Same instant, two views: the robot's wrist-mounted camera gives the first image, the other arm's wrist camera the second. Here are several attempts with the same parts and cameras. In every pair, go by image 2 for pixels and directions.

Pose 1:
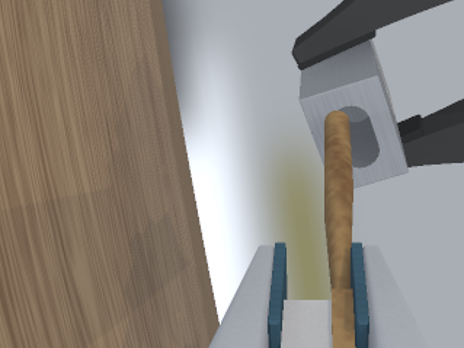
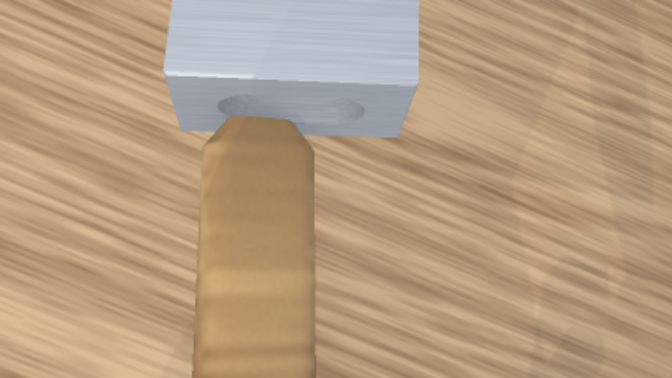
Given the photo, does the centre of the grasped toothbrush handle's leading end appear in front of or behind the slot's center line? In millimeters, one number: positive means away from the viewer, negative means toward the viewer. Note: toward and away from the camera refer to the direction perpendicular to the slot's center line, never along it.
4.4

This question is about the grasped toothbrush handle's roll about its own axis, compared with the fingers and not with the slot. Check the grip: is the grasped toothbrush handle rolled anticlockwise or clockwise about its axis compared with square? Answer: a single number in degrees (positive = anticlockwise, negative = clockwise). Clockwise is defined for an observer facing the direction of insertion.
0

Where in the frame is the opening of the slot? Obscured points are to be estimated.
(292, 109)

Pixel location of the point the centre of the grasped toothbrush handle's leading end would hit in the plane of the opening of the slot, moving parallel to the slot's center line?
(260, 118)

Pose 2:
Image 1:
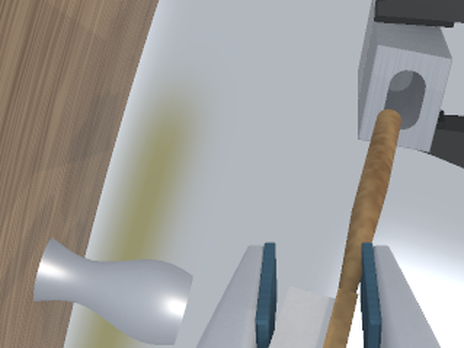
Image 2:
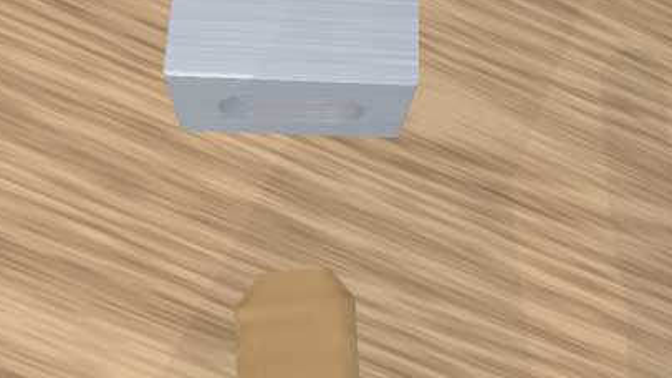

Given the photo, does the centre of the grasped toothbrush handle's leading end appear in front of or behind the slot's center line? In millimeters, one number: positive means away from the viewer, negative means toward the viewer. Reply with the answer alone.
5.9

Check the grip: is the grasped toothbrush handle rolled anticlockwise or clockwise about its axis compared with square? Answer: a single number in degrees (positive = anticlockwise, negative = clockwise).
-11

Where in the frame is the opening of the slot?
(292, 109)

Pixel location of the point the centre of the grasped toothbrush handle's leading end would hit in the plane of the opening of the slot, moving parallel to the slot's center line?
(302, 123)

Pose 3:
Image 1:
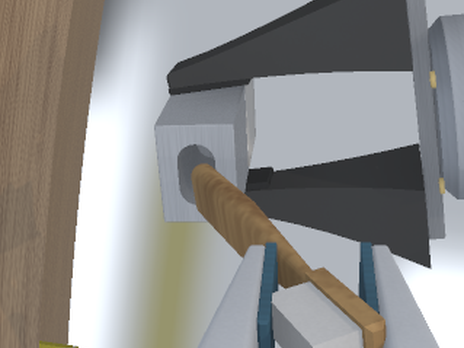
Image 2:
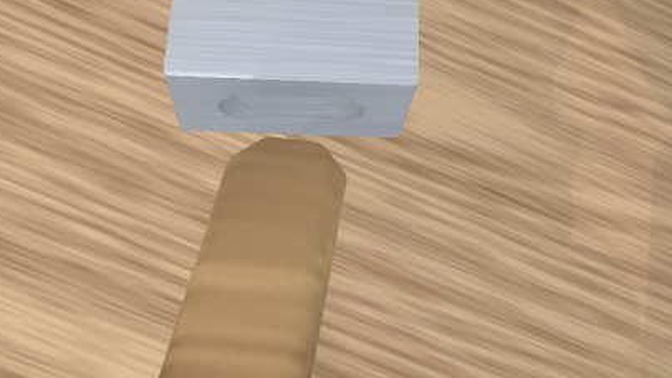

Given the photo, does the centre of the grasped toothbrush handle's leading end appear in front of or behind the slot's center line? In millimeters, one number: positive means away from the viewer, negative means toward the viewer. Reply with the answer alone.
-2.1

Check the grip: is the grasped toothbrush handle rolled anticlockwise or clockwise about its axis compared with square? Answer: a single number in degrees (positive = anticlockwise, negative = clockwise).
7

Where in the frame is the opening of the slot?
(292, 109)

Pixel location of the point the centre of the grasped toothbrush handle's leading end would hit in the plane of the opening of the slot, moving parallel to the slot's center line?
(295, 104)

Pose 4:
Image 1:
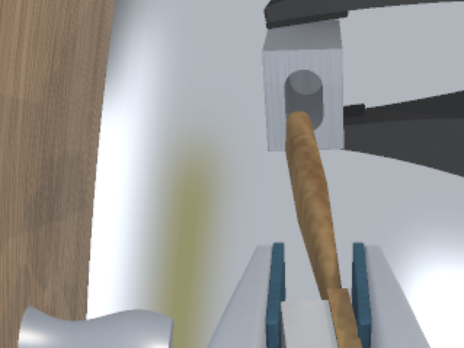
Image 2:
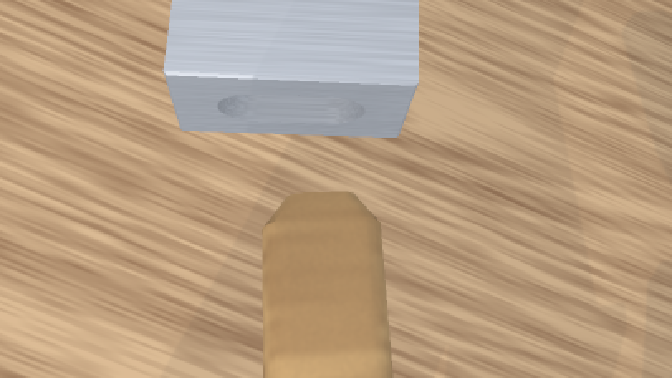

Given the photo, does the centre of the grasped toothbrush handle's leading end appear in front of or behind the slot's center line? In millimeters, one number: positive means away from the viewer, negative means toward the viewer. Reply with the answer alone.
2.1

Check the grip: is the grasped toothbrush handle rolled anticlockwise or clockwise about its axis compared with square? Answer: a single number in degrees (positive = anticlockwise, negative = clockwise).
-3

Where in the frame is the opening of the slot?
(292, 109)

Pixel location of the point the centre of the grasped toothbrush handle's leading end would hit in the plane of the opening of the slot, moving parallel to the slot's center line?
(324, 115)

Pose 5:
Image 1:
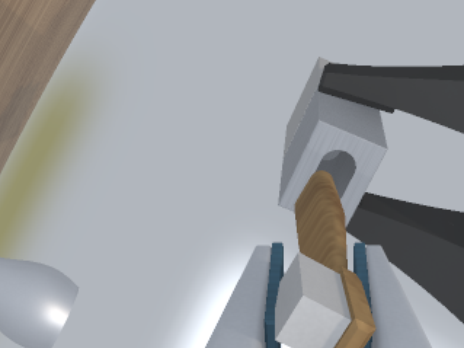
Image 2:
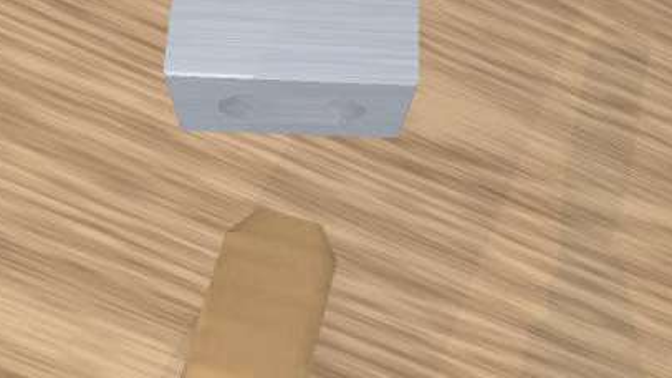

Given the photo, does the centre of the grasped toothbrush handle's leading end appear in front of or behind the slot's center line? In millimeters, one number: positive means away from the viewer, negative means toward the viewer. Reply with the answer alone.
6.1

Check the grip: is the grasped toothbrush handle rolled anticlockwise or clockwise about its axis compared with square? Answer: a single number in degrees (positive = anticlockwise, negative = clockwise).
-31

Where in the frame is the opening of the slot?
(292, 109)

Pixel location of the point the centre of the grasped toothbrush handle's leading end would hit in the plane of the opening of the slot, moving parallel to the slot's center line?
(295, 123)

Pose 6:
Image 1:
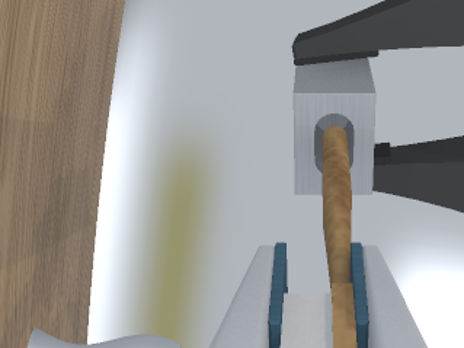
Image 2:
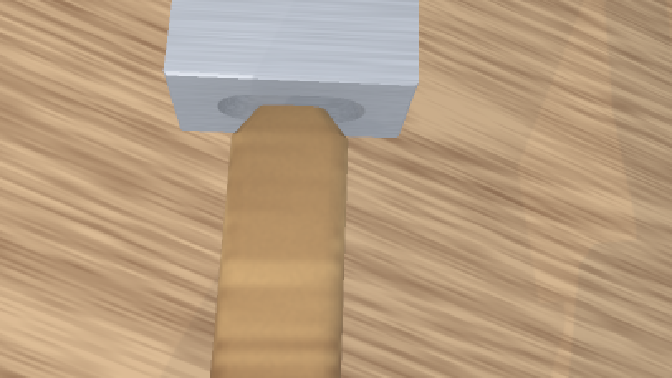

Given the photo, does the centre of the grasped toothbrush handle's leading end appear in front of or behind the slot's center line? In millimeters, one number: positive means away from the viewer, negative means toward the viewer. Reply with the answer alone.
0.0

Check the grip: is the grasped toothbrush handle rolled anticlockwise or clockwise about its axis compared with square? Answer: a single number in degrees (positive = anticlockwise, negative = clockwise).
0

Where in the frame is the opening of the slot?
(292, 109)

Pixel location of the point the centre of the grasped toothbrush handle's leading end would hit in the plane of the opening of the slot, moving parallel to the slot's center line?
(292, 109)
